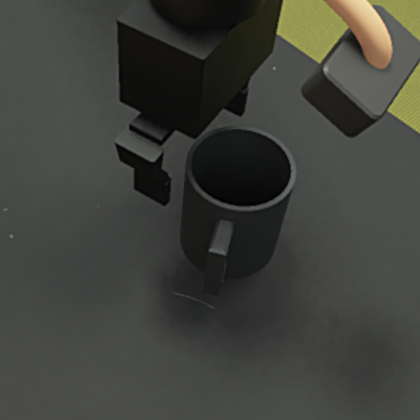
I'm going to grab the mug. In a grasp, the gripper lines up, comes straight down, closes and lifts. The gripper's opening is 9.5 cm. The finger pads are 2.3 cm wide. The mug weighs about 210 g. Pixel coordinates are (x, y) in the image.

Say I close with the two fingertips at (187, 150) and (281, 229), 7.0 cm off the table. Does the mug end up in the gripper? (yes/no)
yes
